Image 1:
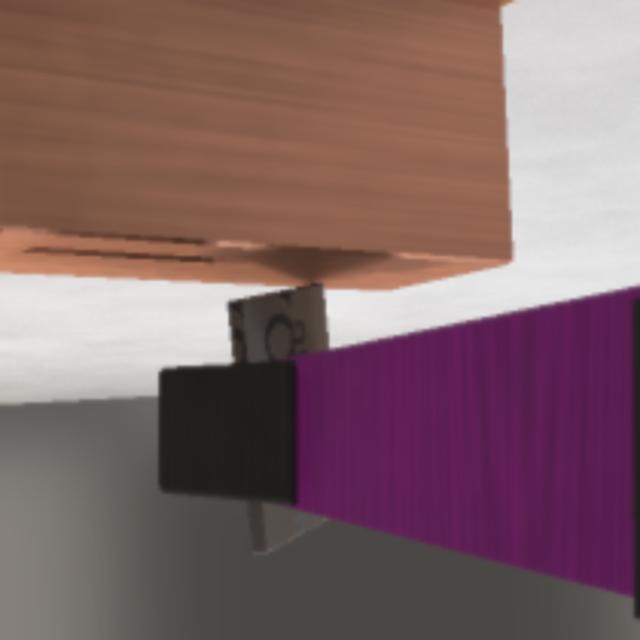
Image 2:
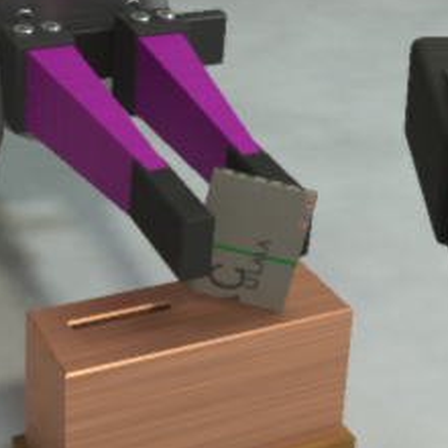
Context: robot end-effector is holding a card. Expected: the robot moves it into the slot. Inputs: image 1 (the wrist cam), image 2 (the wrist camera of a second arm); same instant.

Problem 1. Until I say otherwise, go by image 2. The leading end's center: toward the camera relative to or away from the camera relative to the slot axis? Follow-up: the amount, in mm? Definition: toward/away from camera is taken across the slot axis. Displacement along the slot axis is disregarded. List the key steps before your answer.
Image 2: leading end at (232, 298), slot at (122, 314)
Image 1: leading end at (277, 291), slot at (129, 255)
Let g be the gap along the axis, d the offset away from image 2's camera, and s the offset to the right in image 2
s ≈ 25.3 mm
In image 2 it looks 4.2 mm out along the axis: 0.85 g + 0.53 d - 0.03 s = 4.2
In image 1 it looks 19.1 mm across the axis (right is positive): 0.81 d + 0.58 s = 19.1
Solving: g = 2.4 mm, d = 5.5 mm
So: 5.5 mm away
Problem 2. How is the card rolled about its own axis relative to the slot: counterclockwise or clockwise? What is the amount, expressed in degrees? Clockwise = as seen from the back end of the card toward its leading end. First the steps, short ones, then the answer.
Across its leading end, its midline runs from (182, 286) to (281, 310)
Matched to the slot, that would run from (186, 301) to (275, 294)
So it's rolled about 29° clockwise
So: 29° clockwise
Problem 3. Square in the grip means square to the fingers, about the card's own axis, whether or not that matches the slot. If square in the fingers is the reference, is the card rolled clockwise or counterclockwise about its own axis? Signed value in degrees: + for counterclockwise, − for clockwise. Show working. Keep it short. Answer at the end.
Across its leading end, its midline runs from (182, 286) to (281, 310)
Square in the fingers, that would run from (187, 302) to (275, 294)
So it's rolled about 29° clockwise
So: -29
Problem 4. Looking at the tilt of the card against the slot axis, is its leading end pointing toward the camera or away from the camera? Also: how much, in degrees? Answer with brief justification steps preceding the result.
If it were straight, the card would be seen about 59° from end-on
It's seen about 57° from end-on
Its back end leans 59 - 57 = 2° toward the camera, so its leading end points away from the camera
So: 2° away
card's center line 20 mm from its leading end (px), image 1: (292, 442)
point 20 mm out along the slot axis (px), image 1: (135, 426)
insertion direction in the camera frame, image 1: [-0.04, -1.00, 0.04]
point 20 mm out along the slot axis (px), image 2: (124, 237)
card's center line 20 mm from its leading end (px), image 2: (253, 225)
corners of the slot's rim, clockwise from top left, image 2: (69, 322), (168, 301), (173, 307), (74, 329)
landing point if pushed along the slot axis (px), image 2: (231, 307)
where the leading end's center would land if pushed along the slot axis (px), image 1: (277, 273)
